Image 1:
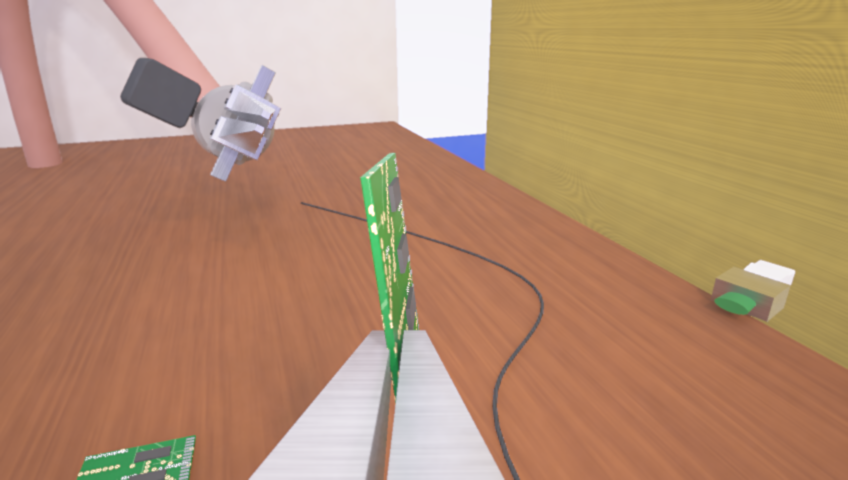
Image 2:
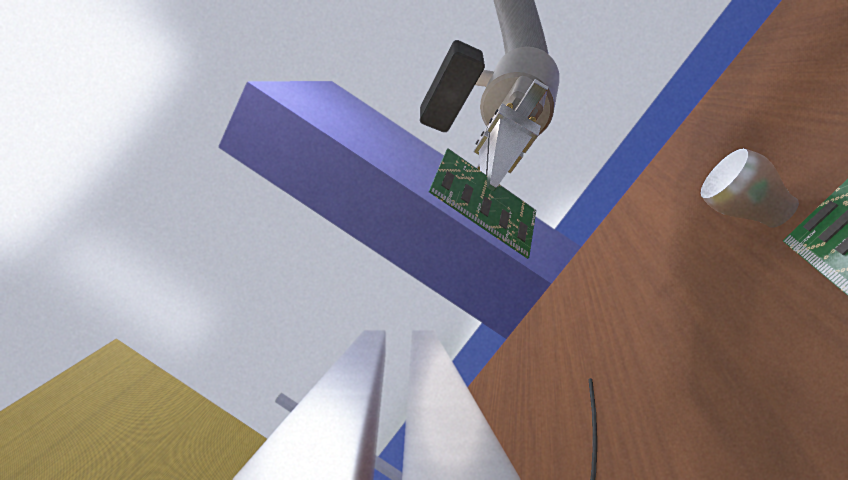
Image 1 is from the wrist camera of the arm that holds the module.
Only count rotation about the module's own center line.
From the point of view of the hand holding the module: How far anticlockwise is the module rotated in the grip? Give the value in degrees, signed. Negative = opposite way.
7

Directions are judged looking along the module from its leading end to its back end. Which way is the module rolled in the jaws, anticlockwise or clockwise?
Clockwise

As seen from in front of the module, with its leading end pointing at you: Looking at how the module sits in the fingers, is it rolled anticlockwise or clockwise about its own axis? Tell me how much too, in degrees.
Clockwise, 7 degrees
